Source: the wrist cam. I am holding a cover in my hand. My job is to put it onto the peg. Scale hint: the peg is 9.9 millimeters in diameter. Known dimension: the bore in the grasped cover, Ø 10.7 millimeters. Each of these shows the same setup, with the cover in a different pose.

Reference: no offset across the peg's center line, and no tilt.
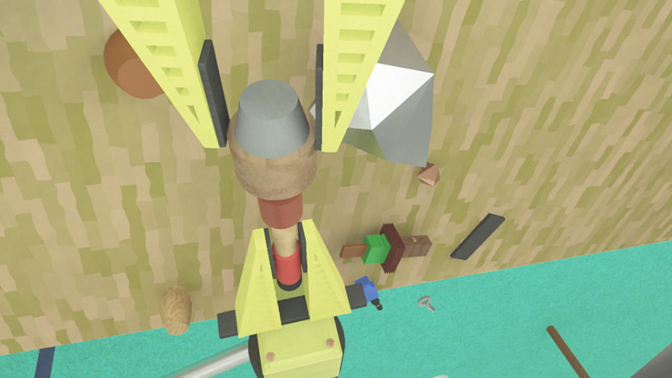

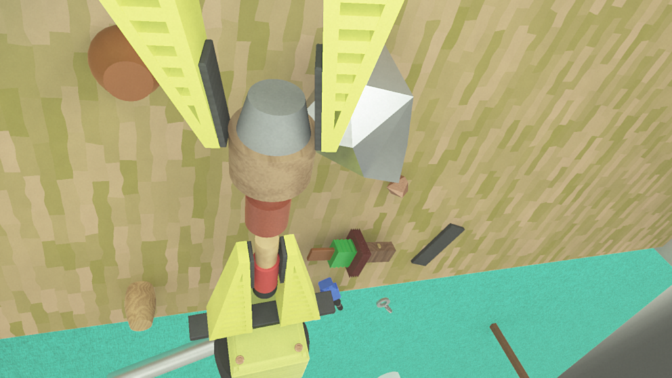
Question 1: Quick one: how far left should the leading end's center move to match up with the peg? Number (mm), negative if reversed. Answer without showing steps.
-0.5
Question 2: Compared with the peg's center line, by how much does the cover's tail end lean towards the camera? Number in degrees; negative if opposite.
-7
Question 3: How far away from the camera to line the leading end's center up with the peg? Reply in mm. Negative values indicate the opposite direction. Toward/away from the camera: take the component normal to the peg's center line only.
2.5
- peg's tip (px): [267, 238]
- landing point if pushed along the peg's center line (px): [265, 243]
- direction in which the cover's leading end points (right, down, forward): [-0.16, 0.64, 0.75]
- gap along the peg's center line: 19.9 mm

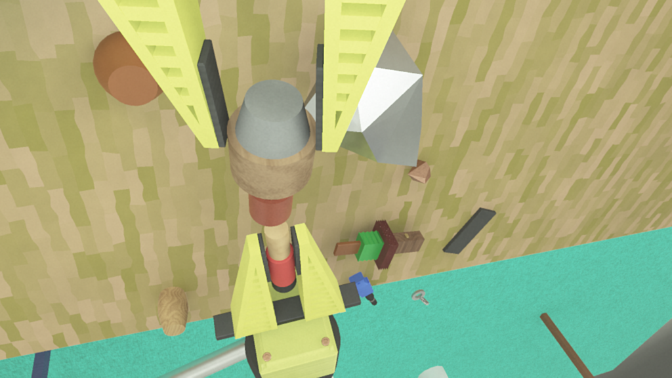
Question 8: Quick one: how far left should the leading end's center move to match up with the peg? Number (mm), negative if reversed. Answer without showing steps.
-1.0
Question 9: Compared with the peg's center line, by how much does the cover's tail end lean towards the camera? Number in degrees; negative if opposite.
2
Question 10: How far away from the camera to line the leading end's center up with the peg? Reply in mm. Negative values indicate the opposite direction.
-1.6
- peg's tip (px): [276, 228]
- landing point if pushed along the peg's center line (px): [273, 225]
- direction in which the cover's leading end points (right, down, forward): [-0.14, 0.55, 0.83]
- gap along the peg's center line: 13.7 mm

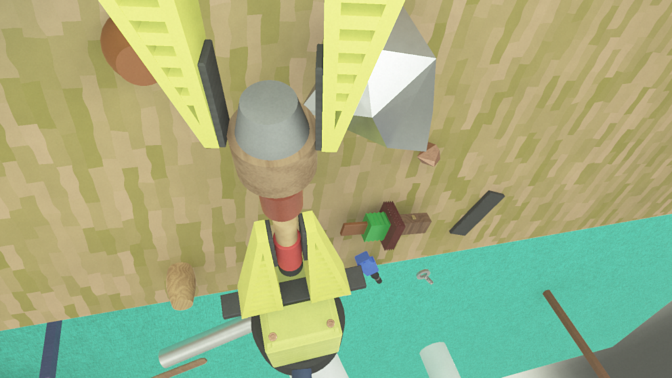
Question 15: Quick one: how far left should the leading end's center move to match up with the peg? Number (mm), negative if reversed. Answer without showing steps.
0.1
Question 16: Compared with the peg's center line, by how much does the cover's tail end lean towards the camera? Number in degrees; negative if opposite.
0
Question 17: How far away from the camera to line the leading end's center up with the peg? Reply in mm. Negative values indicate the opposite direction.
-0.3
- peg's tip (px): [283, 216]
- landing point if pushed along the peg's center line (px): [283, 215]
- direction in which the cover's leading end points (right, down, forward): [-0.04, 0.51, 0.86]
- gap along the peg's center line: 10.4 mm

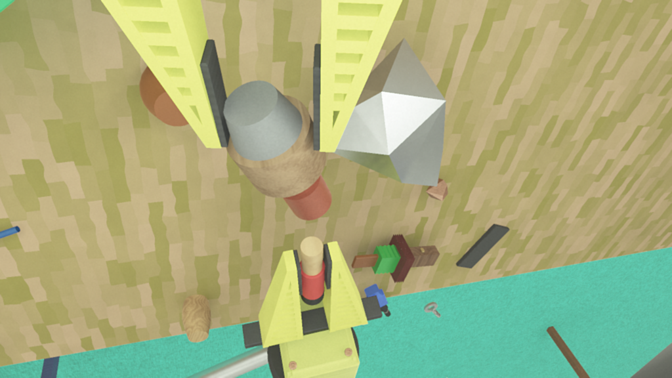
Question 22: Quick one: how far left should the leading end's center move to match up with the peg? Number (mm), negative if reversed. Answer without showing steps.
0.2
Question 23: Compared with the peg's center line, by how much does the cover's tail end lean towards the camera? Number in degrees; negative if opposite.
4
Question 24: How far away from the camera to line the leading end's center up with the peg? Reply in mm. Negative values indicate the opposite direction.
-3.0
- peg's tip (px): [311, 246]
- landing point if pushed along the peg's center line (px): [312, 240]
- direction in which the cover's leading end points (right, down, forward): [0.24, 0.49, 0.84]
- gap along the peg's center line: 31.7 mm

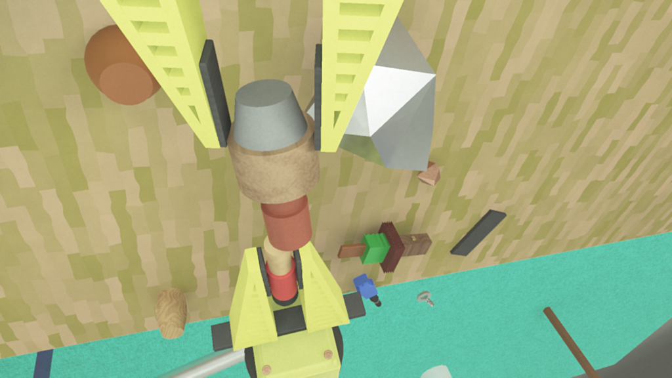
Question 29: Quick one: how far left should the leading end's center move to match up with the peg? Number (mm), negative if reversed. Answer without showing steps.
5.5
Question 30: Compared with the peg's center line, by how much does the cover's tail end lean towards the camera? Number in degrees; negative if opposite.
-17
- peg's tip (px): [276, 243]
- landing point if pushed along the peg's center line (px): [291, 242]
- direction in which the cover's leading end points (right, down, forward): [0.06, 0.76, 0.65]
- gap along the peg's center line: 6.1 mm

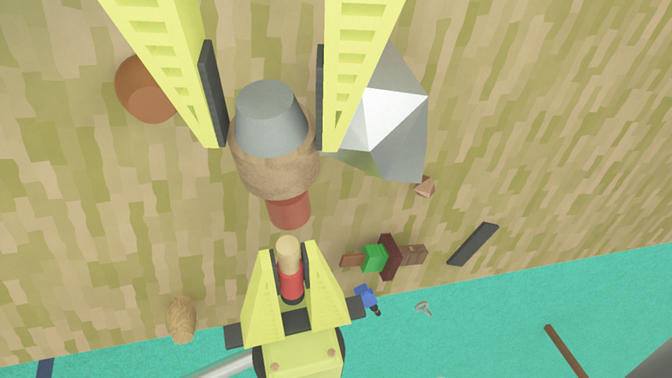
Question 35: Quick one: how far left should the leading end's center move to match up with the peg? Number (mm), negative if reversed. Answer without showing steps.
2.4
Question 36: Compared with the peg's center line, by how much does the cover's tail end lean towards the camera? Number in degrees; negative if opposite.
-1
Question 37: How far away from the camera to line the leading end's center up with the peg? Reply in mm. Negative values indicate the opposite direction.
-0.5
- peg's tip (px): [287, 245]
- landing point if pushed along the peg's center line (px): [292, 243]
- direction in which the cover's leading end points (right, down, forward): [0.04, 0.58, 0.81]
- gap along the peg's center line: 25.5 mm

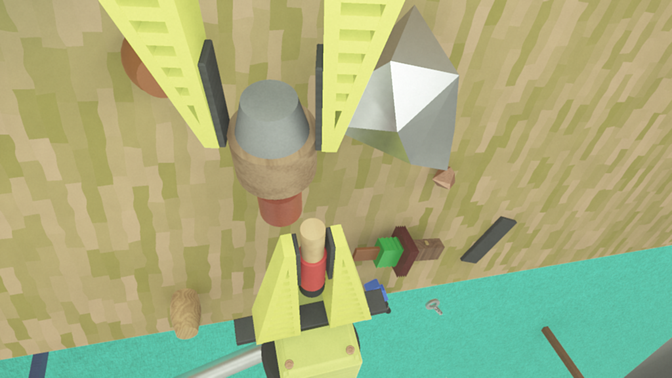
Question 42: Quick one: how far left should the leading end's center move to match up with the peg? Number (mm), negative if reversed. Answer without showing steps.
-12.0
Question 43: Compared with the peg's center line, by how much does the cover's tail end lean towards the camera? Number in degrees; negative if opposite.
1
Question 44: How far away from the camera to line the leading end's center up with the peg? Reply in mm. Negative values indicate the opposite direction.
-7.3
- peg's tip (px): [312, 228]
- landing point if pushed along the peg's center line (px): [281, 214]
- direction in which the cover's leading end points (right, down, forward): [-0.05, 0.55, 0.83]
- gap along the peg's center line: 4.2 mm
